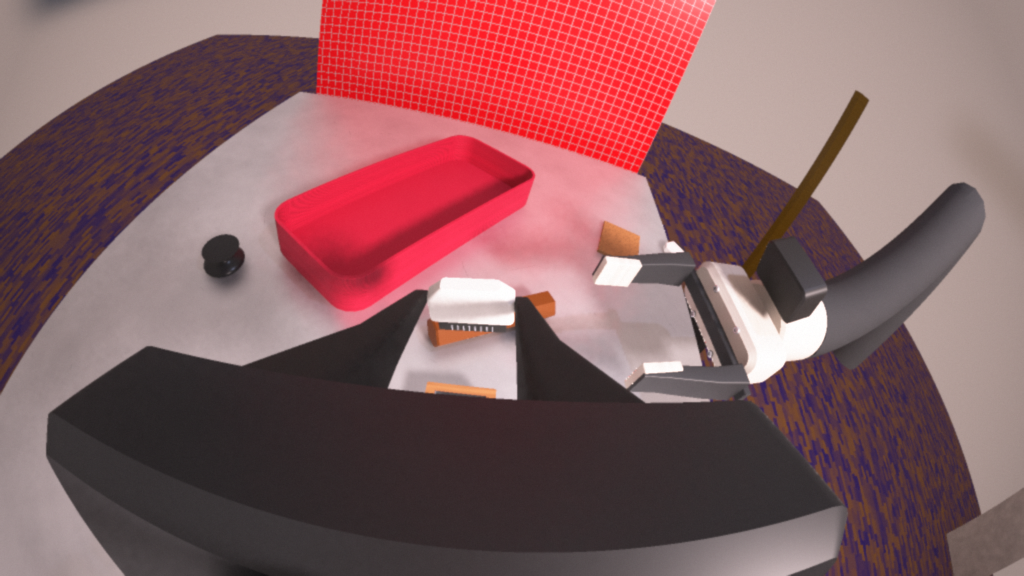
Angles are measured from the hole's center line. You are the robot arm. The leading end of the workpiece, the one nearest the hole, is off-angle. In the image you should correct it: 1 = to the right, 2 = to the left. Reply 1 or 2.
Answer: 2
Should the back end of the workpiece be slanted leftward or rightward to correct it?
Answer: It should be slanted rightward.
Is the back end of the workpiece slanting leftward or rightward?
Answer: It slants leftward.
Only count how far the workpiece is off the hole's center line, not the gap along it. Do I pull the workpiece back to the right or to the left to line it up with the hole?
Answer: left
